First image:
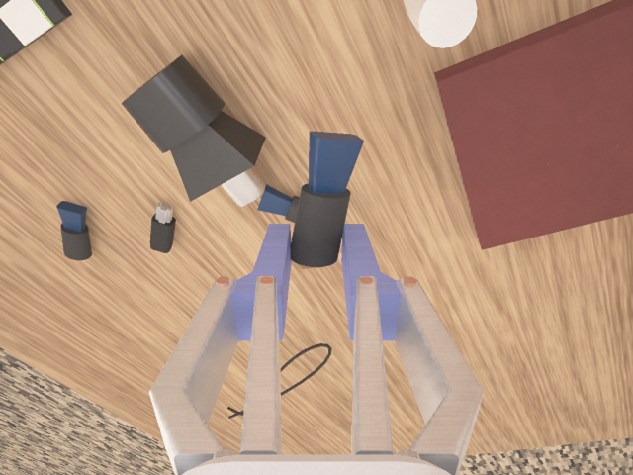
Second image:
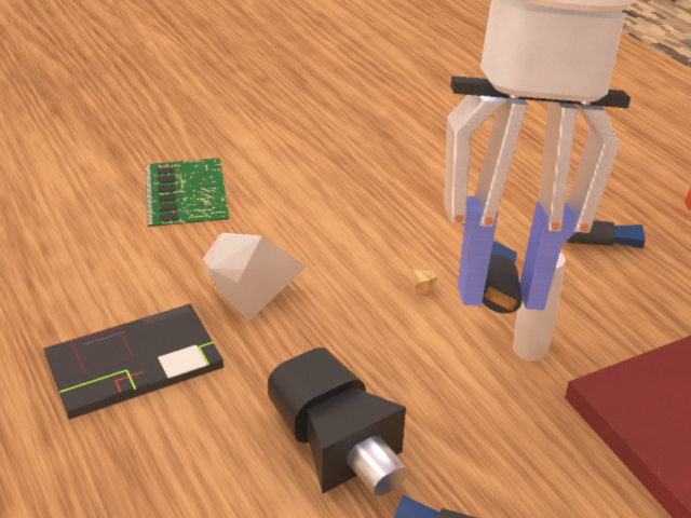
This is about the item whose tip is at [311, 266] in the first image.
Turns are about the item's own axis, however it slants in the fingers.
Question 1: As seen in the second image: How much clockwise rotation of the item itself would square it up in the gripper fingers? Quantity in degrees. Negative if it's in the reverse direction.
-20.5

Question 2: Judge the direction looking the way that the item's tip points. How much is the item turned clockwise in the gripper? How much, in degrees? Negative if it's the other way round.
-20.5

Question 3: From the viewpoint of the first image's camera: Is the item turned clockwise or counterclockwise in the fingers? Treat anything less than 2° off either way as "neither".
Counterclockwise

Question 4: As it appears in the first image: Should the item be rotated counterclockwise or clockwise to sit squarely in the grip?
Clockwise
